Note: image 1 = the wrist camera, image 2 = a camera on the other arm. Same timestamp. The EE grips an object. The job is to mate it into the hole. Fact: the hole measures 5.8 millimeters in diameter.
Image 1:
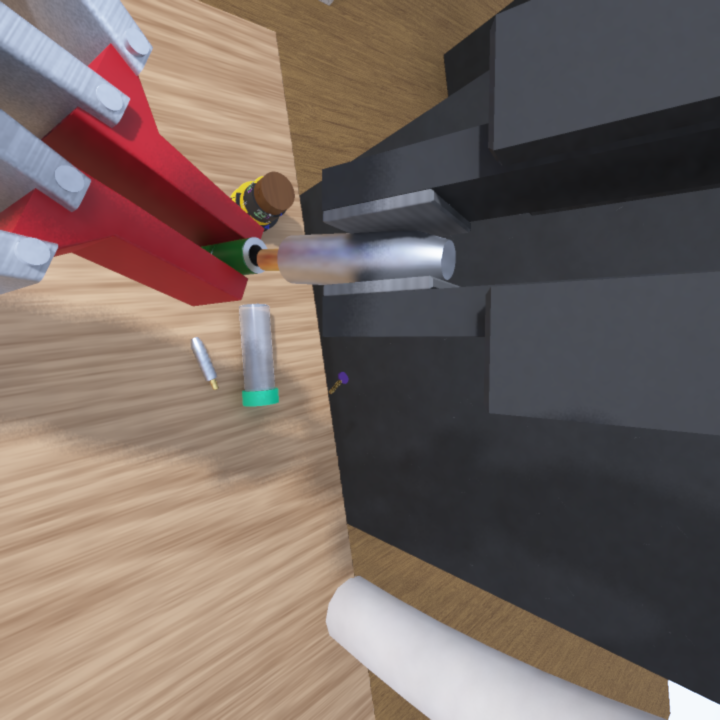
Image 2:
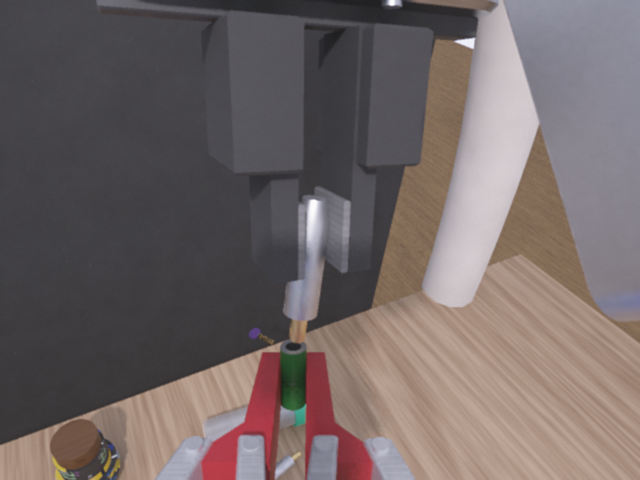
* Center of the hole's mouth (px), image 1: [256, 255]
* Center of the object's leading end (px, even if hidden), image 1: [262, 259]
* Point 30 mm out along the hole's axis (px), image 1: [352, 240]
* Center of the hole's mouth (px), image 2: [293, 346]
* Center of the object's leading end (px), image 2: [296, 340]
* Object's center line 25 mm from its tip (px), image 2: [305, 274]
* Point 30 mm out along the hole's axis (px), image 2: [293, 266]
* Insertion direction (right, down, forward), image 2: [-0.02, 0.94, 0.34]
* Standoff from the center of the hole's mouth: 2.0 mm
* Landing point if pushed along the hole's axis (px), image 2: [296, 345]
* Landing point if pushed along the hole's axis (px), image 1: [257, 260]
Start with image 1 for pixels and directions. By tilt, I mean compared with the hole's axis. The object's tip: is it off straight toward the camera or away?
Away, by 3°.
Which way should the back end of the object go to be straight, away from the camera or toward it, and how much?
Away from the camera, 3 degrees.
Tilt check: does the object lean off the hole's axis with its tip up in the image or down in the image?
Up
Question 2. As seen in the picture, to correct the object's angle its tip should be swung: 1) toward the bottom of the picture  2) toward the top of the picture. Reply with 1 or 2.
1
